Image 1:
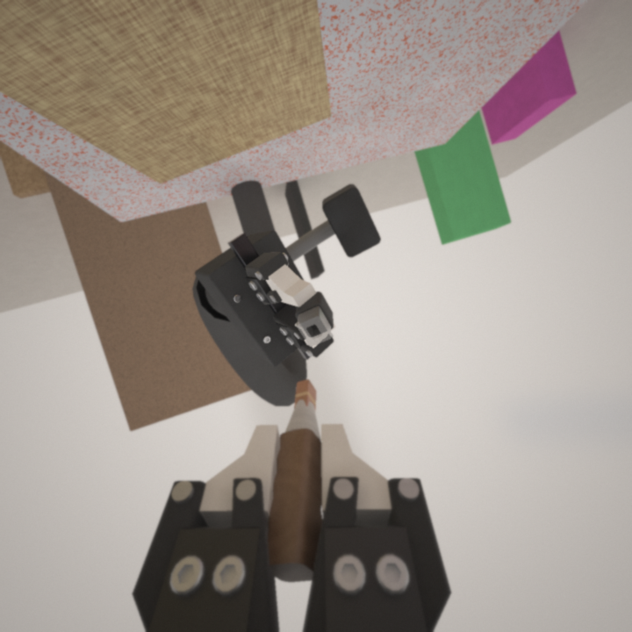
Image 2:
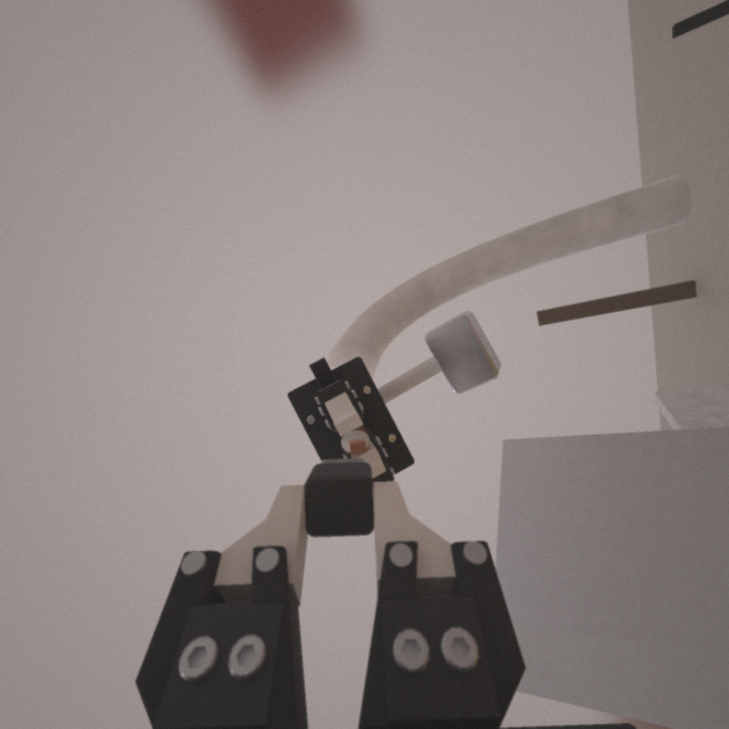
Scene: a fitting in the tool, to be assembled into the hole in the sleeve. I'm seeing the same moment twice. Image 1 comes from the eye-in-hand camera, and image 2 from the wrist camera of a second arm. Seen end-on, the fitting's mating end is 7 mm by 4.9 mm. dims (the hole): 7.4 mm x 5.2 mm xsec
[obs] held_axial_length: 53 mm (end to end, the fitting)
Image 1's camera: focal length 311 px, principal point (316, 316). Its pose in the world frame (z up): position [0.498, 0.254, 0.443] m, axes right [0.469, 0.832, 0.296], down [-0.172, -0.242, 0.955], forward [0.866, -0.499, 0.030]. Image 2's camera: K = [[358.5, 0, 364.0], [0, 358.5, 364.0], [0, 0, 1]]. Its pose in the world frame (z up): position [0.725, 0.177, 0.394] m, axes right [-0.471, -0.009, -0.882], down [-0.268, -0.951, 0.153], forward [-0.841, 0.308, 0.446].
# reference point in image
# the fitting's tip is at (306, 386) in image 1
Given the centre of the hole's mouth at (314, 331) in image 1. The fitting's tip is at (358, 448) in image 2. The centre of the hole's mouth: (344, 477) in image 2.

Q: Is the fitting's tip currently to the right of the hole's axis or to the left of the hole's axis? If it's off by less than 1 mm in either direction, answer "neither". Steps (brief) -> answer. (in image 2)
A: Leading end at (358, 448), hole at (344, 477)
Gap along the axis ≈ 40.8 mm
Pushed straight in, it lands at (356, 477)
Its miss has a component of 11.4 px to the right
Scale that way ≈ 3.19 px/mm
Offset = 11.4 / 3.19 = 3.6 mm
So: right
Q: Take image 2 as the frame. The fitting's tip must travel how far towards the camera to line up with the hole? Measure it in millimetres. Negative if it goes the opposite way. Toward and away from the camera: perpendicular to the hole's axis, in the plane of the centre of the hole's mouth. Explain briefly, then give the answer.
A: Image 2: leading end at (358, 448), hole at (344, 477)
Image 1: leading end at (306, 386), hole at (314, 331)
Let g be the gap along the axis, d the offset away from image 2's camera, and s the offset to the right in image 2
s ≈ 3.6 mm
In image 2 it looks 12.8 mm out along the axis: 0.29 g - 0.95 d + 0.05 s = 12.8
In image 1 it looks 19.6 mm out along the axis: 0.55 g + 0.53 d - 0.65 s = 19.6
Solving: g = 40.7 mm, d = -0.9 mm
So: -0.9
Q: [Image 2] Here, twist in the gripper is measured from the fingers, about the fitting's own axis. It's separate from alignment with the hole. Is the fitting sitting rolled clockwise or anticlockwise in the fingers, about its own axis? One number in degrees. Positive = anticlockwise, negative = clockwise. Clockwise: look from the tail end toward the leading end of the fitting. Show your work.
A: Across its leading end, its midline runs from (350, 449) to (366, 447)
Square in the fingers, that would run from (351, 452) to (365, 444)
So it's rolled about 22° anticlockwise
So: 22
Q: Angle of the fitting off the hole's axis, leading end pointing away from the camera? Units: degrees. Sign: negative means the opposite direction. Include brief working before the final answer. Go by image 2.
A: Leading end at (358, 448)
50 mm back along its center line: (352, 435)
If it were straight, that would be at (359, 429)
The difference has a component of 7.0 px further from the camera
At about 1.77 px/mm, that's 7.0 / 1.77 = 4.0 mm
Its tail end leans asin(4.0 / 50) = 5° that way, so its leading end points nearer to the camera
So: -5
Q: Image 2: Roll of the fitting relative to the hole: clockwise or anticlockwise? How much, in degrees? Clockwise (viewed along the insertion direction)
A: clockwise, 4 deg
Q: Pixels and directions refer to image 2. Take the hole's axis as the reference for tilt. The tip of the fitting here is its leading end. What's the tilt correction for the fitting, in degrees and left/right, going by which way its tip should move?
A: 4° left
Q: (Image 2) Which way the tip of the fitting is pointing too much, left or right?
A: It points too much to the right.
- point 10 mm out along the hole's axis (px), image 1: (313, 344)
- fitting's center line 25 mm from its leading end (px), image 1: (301, 452)
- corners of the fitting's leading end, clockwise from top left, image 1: (296, 381), (309, 378), (317, 391), (304, 394)
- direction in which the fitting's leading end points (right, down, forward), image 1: [0.04, -0.59, 0.81]
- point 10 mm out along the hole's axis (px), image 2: (346, 469)
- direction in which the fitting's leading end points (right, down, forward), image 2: [0.08, -0.08, -0.99]
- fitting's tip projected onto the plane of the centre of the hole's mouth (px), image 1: (310, 326)
